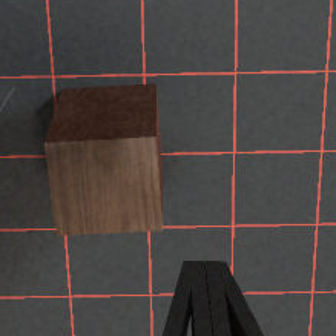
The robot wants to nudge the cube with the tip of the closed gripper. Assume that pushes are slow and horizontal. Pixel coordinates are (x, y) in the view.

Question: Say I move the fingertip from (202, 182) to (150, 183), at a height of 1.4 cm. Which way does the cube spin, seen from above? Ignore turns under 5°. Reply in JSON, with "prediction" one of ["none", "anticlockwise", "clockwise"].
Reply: {"prediction": "clockwise"}

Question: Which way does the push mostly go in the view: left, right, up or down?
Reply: left
